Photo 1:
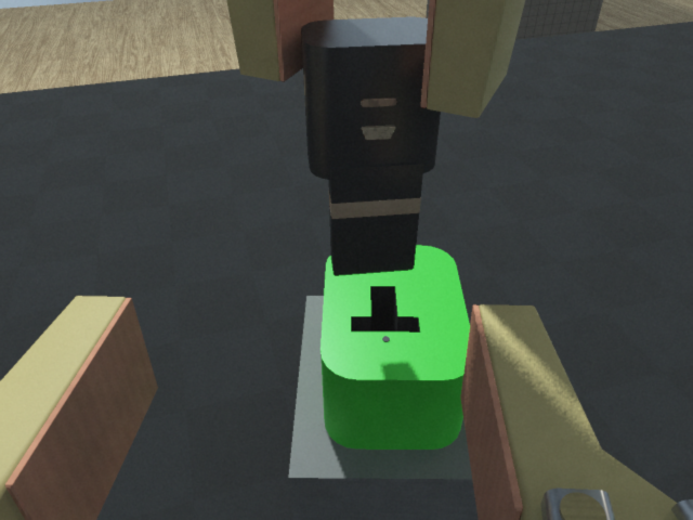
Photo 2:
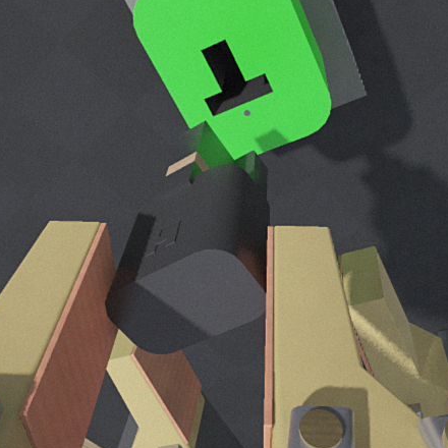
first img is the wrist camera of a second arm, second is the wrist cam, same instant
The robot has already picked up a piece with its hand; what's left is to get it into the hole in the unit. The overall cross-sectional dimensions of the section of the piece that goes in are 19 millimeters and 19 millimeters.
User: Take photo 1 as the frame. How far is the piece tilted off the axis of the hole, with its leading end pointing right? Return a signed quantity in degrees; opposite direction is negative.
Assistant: 0
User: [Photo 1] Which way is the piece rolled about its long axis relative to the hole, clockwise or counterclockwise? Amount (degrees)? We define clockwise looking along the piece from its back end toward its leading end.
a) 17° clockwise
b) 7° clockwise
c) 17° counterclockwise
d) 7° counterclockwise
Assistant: d
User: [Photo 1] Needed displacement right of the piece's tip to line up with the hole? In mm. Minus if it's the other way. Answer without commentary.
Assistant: 4.9
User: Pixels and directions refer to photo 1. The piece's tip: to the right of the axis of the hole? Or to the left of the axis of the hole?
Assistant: left
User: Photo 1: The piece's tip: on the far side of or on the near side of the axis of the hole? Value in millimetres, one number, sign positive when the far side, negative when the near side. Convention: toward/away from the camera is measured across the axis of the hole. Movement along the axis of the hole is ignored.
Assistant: -8.9
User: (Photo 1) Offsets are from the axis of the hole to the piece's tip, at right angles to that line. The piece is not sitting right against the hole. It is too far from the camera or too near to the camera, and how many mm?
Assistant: Too near to the camera, by 8.9 mm.
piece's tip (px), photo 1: (367, 249)
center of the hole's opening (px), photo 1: (384, 307)
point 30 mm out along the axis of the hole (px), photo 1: (388, 222)
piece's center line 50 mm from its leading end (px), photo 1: (373, 40)
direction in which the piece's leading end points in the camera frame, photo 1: [0.00, 0.78, 0.62]
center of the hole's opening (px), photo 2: (228, 75)
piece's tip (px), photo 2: (215, 155)
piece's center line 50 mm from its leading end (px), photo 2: (185, 298)
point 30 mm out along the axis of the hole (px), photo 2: (218, 122)
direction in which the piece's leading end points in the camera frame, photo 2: [0.07, -0.53, 0.85]
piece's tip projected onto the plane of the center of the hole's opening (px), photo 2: (224, 108)
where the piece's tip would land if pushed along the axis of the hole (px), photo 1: (365, 329)
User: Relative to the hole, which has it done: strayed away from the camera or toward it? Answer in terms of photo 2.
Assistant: away
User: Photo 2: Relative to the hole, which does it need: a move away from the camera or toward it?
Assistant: toward
